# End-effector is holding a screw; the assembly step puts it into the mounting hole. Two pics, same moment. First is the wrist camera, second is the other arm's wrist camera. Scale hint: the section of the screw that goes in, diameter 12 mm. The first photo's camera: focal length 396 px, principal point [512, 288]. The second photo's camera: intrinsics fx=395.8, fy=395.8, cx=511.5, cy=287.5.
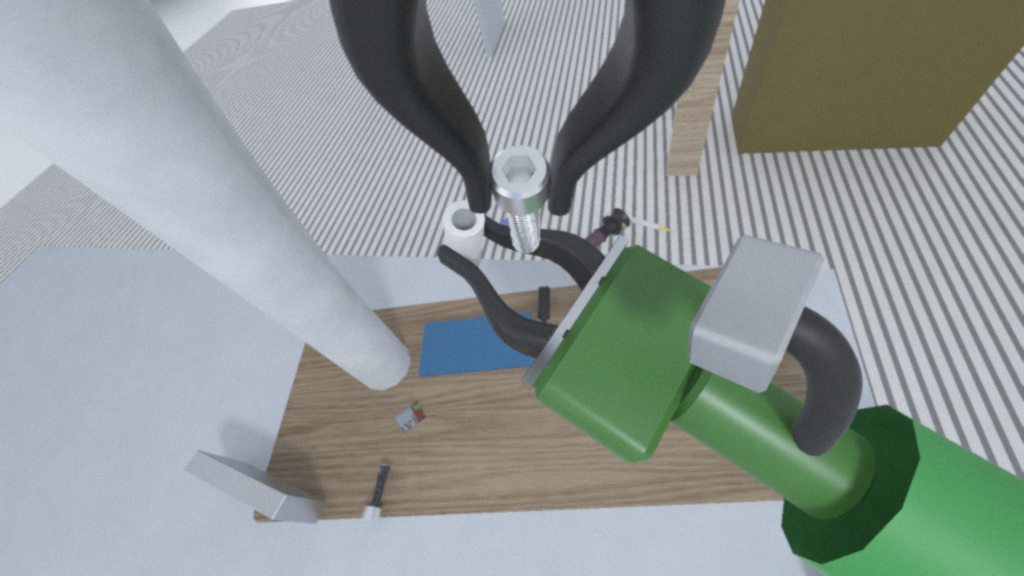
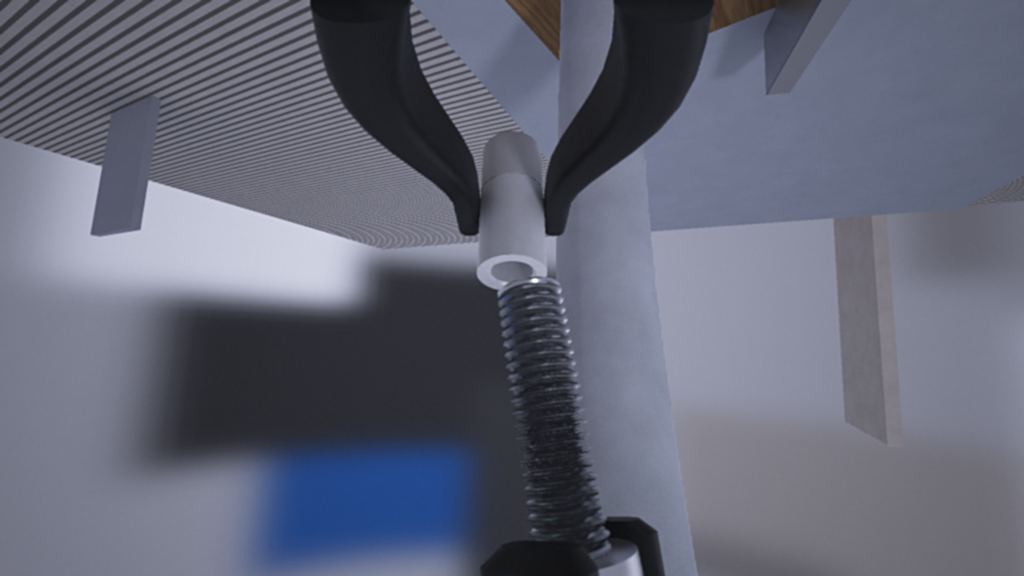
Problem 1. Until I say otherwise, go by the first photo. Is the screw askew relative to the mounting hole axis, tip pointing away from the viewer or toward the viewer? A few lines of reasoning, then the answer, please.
Tip at [526, 241]
50 mm back along its center line: [519, 175]
If it were straight, that would be at [548, 170]
The difference has a component of 7.5 px toward the viewer
At about 2.74 px/mm, that's 7.5 / 2.74 = 2.7 mm
Its back end leans asin(2.7 / 50) = 3° that way, so its tip points away from the viewer
So: Away
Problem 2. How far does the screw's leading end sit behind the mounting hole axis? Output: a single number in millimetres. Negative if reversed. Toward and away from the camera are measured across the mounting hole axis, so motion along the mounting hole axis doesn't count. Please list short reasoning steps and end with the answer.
The first photo: tip at [526, 241], mounting hole at [463, 218]
The second photo: tip at [528, 289], mounting hole at [512, 274]
Let g be the gap along the axis, d the offset away from the first photo's camera, and s the offset to the right in the first photo
s ≈ 29.7 mm
In the first photo it looks -9.5 mm out along the axis: 0.48 g + 0.86 d - 0.13 s = -9.5
In the second photo it looks 2.7 mm out along the axis: 0.86 g + 0.26 d - 0.45 s = 2.7
Solving: g = 24.9 mm, d = -20.4 mm
So: -20.4
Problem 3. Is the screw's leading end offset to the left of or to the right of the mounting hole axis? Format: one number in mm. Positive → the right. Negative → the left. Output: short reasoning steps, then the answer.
Tip at [526, 241], mounting hole at [463, 218]
Gap along the axis ≈ 24.9 mm
Pushed straight in, it lands at [519, 263]
Its miss has a component of 60.5 px to the right
Scale that way ≈ 2.04 px/mm
Offset = 60.5 / 2.04 = 29.7 mm
So: 29.7
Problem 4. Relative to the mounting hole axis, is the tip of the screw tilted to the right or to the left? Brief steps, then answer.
Tip at [526, 241]
50 mm back along its center line: [519, 175]
If it were straight, that would be at [548, 170]
The difference has a component of 28.3 px to the left
At about 3.24 px/mm, that's 28.3 / 3.24 = 8.7 mm
Its back end leans asin(8.7 / 50) = 10° that way, so its tip points to the right
So: Right
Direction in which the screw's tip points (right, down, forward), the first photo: [0.08, 0.29, 0.95]
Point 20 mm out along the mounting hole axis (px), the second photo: [512, 338]
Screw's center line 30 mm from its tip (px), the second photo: [557, 467]
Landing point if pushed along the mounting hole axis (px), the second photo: [526, 187]
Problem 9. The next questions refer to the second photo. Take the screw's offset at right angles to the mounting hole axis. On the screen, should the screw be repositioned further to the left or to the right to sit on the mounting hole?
It should be repositioned further to the left.
